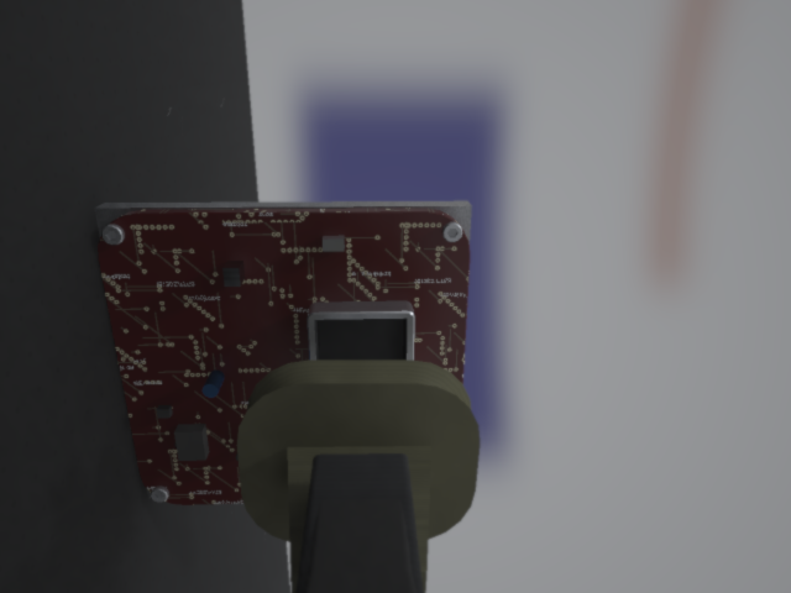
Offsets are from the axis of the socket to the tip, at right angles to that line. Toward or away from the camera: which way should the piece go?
Toward the camera
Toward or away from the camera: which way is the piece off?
Away from the camera
